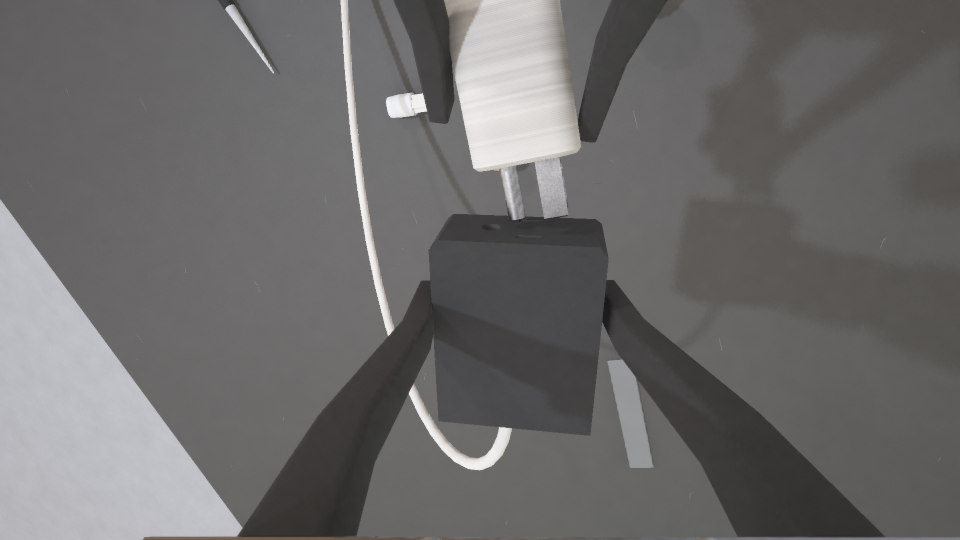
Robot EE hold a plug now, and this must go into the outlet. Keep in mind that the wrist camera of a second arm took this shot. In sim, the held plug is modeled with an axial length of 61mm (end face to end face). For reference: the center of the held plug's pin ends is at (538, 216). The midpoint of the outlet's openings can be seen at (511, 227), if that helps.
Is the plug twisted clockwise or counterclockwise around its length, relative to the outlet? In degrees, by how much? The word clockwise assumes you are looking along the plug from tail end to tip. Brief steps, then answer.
Across its tip, its midline runs from (509, 221) to (568, 211)
Matched to the outlet, that would run from (509, 221) to (568, 211)
So it's rolled about 0°
Answer: 0°
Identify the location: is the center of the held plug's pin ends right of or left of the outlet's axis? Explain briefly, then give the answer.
Tip at (538, 216), outlet at (511, 227)
Gap along the axis ≈ 3.8 mm
Pushed straight in, it lands at (538, 229)
Its miss has a component of 26.4 px right
Scale that way ≈ 3.57 px/mm
Offset = 26.4 / 3.57 = 7.4 mm
Answer: right
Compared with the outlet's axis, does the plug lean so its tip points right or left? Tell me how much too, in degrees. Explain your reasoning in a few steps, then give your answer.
Tip at (538, 216)
50 mm back along its center line: (504, 22)
If it were straight, that would be at (546, 14)
The difference has a component of 41.6 px left
At about 4.12 px/mm, that's 41.6 / 4.12 = 10.1 mm
Its tail end leans asin(10.1 / 50) = 12° that way, so its tip points right
Answer: right, 12°
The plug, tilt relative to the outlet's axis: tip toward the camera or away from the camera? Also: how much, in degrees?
toward, 9°
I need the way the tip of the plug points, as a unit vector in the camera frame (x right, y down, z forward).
[0.20, 0.95, 0.26]
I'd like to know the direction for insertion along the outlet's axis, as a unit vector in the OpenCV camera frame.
[0.01, 0.91, 0.42]
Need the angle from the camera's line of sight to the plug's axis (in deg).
80°
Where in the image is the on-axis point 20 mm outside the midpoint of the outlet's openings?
(512, 157)
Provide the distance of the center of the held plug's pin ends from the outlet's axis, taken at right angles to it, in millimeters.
7.4 mm
